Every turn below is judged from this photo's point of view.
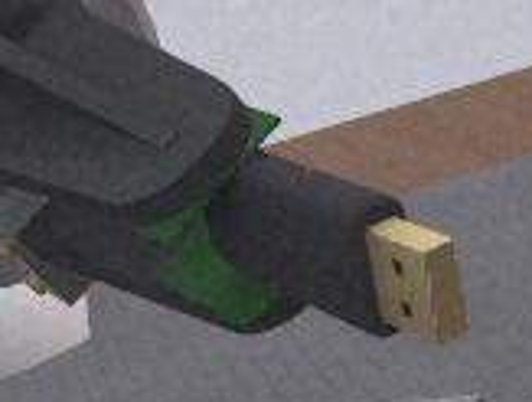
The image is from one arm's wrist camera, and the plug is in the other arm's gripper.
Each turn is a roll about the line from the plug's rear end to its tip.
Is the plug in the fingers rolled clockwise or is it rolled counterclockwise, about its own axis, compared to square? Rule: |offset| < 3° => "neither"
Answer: clockwise
